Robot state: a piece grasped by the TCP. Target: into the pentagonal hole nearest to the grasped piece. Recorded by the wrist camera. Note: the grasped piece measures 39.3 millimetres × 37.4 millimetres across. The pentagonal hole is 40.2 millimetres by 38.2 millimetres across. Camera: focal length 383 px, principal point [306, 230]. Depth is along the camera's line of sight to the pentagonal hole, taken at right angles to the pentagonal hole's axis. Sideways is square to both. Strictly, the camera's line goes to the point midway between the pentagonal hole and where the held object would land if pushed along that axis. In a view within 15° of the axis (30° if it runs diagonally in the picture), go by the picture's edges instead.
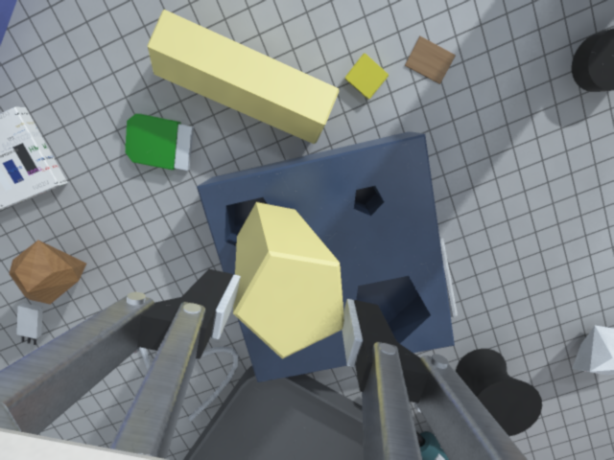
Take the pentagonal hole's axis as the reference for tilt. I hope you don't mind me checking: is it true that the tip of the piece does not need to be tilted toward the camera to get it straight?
No
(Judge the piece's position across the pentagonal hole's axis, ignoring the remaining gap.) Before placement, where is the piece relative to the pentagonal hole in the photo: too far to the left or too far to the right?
It's too far to the right.
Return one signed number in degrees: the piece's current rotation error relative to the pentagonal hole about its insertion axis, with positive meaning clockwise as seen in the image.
26
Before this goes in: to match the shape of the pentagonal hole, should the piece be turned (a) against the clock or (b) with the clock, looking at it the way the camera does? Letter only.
a
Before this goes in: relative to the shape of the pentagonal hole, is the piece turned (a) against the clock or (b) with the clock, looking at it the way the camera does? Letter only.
b
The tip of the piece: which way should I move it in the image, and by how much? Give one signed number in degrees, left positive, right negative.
-7°
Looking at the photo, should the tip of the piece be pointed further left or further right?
It should be pointed further right.
